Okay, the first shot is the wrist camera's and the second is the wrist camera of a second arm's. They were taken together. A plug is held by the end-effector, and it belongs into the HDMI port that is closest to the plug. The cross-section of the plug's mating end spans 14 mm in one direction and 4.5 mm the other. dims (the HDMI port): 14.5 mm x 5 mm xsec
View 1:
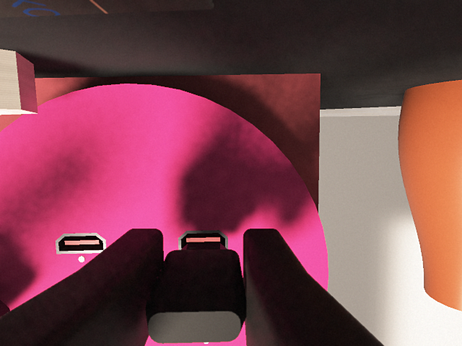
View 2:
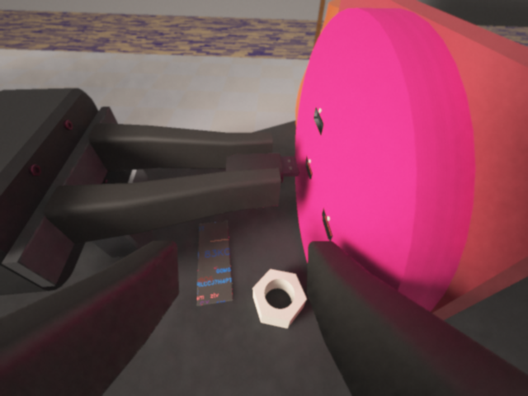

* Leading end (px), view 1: (204, 249)
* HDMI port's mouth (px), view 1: (203, 240)
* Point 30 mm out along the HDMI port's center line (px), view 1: (194, 282)
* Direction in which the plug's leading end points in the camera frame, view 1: [-0.04, -0.13, 0.99]
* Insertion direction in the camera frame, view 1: [-0.02, -0.12, 0.99]
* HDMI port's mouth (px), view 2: (308, 168)
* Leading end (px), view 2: (296, 167)
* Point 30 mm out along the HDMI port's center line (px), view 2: (256, 170)
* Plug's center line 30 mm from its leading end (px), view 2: (244, 168)
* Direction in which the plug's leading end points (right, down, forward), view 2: [1.00, -0.03, 0.06]
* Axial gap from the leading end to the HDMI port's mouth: 6.8 mm
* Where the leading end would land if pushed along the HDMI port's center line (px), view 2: (308, 166)
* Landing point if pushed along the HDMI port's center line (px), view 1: (205, 242)

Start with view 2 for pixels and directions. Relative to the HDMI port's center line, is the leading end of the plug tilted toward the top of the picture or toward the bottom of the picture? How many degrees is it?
Down, 1°

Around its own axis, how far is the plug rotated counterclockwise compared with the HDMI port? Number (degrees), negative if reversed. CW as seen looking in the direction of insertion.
-1

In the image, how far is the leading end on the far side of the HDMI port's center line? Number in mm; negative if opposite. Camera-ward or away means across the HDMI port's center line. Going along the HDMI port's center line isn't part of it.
+0.1

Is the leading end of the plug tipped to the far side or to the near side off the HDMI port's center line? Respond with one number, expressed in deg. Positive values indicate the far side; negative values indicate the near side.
-1
